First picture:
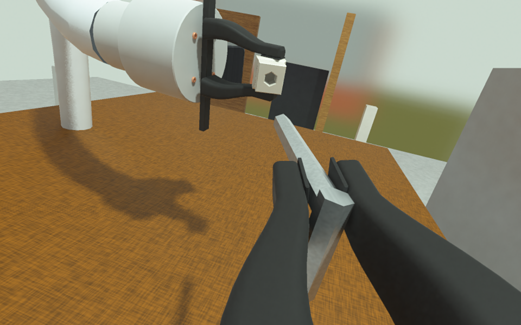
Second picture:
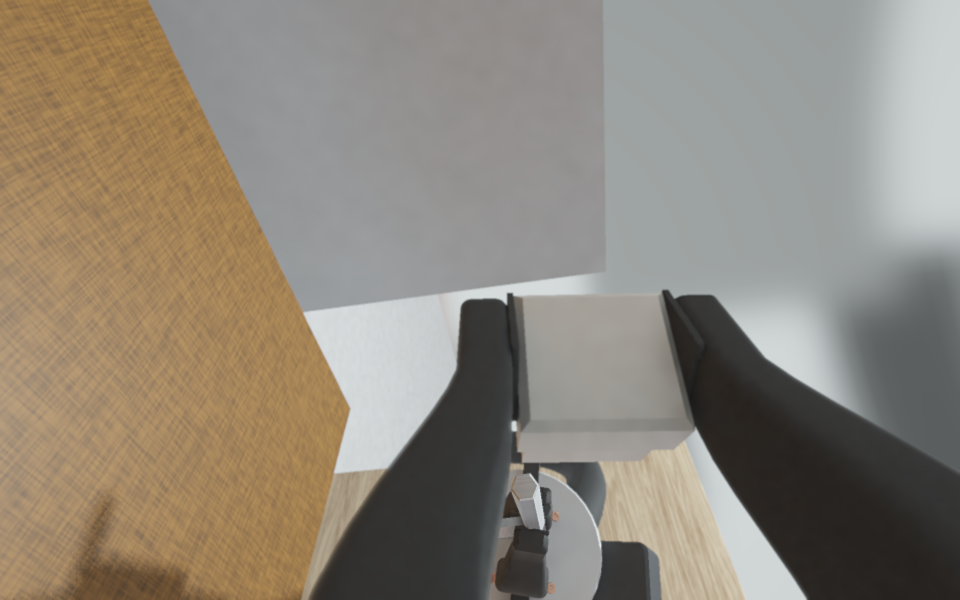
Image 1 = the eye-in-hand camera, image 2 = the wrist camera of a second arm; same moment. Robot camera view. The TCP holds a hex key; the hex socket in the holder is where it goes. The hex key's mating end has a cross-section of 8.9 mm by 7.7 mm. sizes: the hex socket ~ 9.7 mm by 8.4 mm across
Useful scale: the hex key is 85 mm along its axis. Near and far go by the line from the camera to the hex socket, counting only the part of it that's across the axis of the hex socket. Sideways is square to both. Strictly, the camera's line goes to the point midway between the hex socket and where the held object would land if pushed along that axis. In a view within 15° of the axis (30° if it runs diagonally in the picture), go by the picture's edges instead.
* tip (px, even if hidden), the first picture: (281, 121)
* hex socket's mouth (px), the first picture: (270, 79)
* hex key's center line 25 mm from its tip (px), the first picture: (289, 137)
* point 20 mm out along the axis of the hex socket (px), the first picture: (273, 86)
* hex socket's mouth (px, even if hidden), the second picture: (575, 409)
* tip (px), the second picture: (524, 486)
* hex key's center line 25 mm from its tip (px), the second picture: (528, 501)
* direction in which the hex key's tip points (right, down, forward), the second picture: [-0.13, -0.52, -0.84]
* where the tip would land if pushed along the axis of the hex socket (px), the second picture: (545, 410)
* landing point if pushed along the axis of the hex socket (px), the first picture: (269, 86)
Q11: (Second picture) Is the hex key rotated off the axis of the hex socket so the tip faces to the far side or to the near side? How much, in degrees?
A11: near side, 3°
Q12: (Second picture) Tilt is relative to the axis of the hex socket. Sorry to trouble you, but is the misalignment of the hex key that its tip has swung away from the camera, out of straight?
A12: No
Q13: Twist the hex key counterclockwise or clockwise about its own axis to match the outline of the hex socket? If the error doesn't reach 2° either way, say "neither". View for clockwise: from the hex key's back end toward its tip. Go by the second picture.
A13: counterclockwise
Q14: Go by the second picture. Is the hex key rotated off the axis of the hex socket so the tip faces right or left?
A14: left
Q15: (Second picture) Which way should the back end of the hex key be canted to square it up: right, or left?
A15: It should be canted left.
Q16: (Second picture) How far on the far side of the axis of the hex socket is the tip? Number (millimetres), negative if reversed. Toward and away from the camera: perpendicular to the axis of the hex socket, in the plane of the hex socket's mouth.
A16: -2.4
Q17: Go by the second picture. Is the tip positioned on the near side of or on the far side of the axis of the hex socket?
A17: near side
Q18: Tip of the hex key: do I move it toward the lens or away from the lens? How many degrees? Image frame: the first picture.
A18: Toward the lens, 6°
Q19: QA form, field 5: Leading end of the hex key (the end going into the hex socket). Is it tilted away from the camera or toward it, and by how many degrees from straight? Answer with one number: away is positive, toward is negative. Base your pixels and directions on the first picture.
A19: 6°
